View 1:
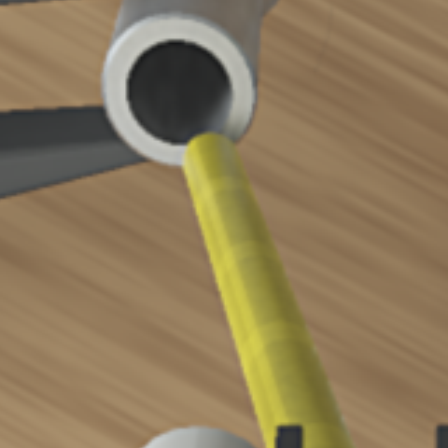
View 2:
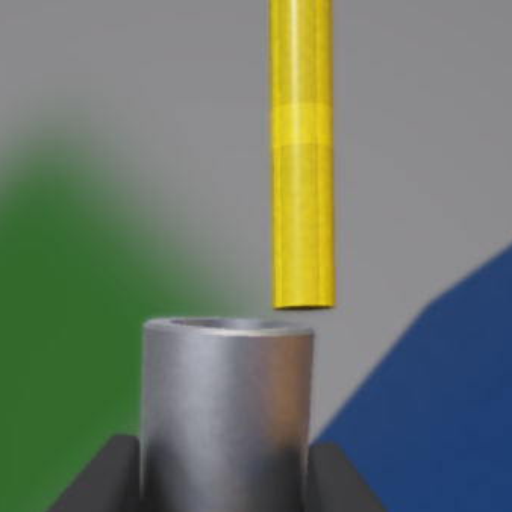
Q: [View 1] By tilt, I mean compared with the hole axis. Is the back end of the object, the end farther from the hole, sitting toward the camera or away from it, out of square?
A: Toward the camera
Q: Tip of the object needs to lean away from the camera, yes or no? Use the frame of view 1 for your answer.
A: No
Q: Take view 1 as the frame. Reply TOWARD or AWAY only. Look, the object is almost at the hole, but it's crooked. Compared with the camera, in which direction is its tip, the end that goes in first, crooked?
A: AWAY
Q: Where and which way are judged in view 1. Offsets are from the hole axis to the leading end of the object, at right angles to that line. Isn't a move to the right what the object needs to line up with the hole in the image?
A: No
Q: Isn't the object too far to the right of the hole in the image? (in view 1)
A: Yes
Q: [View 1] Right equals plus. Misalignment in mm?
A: 3.9 mm
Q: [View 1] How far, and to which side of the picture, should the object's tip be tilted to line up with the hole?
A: 8° to the right
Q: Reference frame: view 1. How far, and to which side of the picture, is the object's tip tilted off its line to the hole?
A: 8° to the left
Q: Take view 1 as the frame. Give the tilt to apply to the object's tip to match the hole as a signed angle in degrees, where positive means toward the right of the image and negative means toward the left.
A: +8°
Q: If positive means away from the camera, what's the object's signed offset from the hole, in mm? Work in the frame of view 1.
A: +5.6 mm
